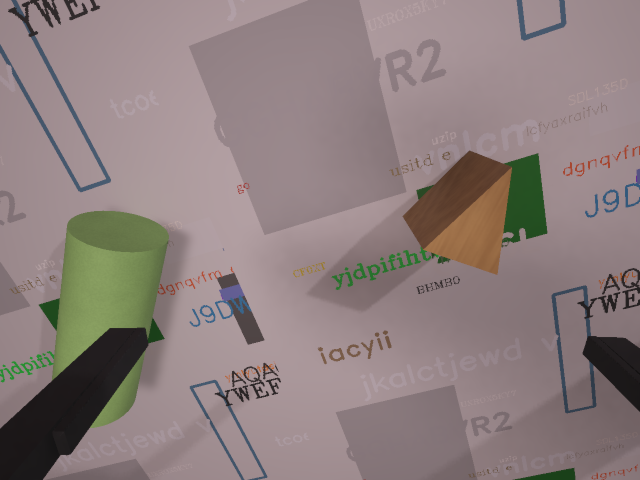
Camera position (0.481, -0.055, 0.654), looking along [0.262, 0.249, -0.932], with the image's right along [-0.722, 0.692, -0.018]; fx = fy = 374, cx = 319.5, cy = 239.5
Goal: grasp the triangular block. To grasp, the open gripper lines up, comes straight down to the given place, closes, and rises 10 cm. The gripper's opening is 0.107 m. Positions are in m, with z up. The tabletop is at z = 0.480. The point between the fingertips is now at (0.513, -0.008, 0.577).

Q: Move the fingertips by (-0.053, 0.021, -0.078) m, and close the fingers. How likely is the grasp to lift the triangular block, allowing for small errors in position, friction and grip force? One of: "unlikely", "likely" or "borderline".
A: likely

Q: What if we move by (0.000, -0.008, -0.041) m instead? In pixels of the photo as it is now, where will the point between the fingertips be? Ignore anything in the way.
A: (338, 252)

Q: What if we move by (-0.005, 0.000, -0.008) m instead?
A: (376, 308)
